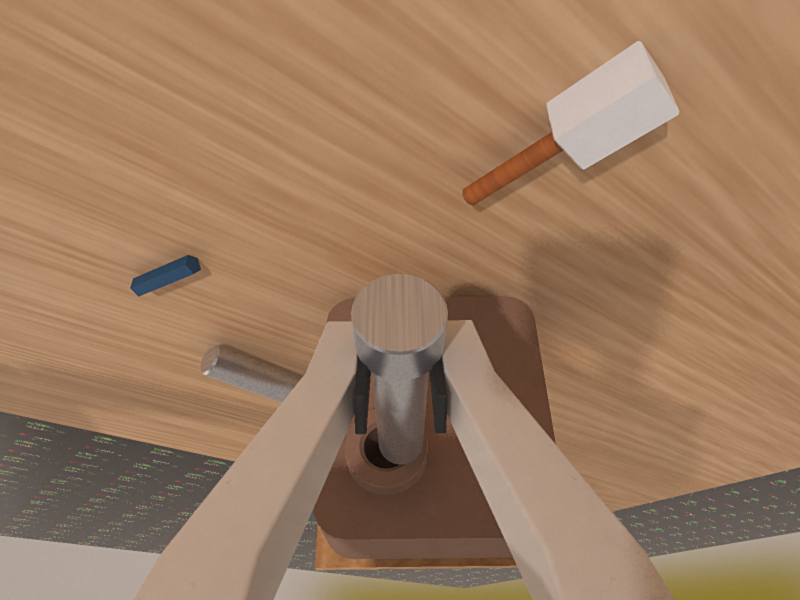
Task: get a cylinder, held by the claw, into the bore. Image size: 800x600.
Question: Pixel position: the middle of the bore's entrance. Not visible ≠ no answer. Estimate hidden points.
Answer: (386, 444)
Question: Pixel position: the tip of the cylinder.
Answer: (400, 443)
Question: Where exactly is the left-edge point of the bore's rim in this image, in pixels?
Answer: (363, 446)
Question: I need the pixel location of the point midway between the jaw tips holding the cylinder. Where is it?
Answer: (399, 337)
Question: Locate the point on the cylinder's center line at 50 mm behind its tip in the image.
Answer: (400, 369)
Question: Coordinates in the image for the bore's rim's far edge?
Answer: (385, 423)
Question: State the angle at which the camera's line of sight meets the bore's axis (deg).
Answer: 20.0 degrees
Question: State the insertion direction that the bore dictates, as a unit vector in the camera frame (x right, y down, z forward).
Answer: [0.01, 0.56, 0.83]
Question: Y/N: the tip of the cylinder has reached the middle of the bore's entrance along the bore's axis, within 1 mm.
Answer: yes
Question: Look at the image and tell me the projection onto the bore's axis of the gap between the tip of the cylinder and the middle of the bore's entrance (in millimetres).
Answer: 0.5 mm
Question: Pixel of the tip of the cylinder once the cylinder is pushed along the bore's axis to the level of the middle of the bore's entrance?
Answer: (400, 444)
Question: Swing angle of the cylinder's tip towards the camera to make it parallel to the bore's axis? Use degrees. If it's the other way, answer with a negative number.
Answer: 0.0
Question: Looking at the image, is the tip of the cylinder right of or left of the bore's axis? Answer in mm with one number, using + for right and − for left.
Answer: 4.6
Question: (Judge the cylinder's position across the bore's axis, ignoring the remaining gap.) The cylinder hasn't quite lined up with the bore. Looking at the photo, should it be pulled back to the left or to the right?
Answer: It should be pulled back to the left.
